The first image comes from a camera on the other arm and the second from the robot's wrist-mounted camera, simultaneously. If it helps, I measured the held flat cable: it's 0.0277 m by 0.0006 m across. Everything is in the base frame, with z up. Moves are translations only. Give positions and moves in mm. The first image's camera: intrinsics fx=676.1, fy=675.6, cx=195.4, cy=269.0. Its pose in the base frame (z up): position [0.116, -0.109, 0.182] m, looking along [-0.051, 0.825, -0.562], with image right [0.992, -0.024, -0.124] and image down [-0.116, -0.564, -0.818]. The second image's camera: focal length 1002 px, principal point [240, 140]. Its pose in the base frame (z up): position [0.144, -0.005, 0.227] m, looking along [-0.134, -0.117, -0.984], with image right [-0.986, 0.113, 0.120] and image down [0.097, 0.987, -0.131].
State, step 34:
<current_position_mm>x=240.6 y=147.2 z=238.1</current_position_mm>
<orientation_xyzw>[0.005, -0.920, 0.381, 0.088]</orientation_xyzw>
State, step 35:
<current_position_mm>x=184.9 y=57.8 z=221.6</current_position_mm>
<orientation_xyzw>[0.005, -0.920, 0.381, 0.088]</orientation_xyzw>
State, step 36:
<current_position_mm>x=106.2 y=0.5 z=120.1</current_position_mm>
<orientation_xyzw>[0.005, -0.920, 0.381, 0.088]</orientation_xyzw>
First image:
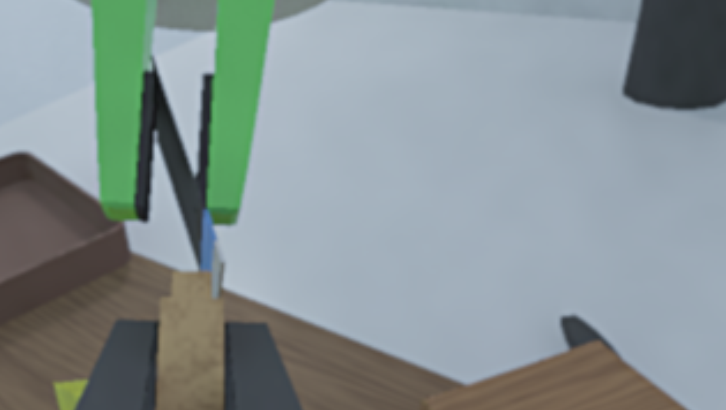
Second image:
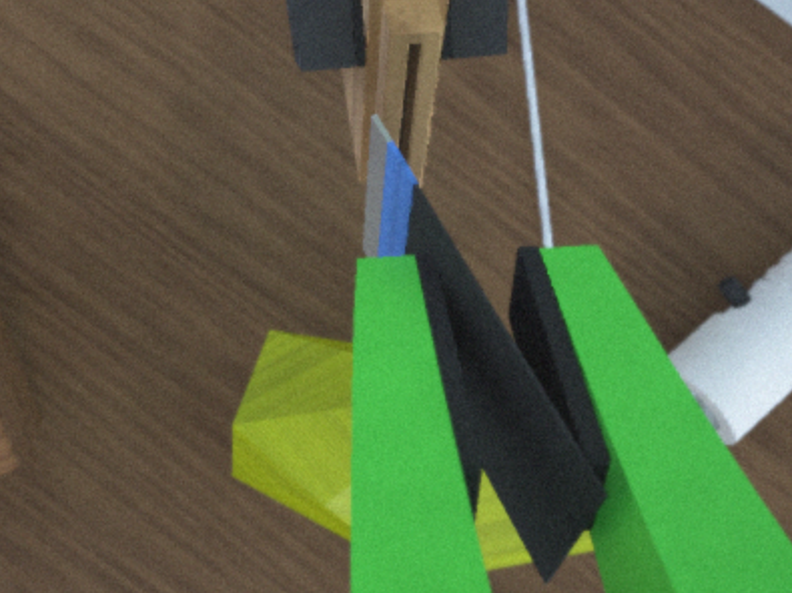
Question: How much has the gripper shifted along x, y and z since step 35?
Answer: x=-78.7 y=-57.3 z=-101.5
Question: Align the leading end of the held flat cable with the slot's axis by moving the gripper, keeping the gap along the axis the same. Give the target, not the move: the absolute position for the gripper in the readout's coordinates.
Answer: x=101.8 y=-1.8 z=125.0
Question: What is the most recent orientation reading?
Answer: [0.005, -0.920, 0.381, 0.088]
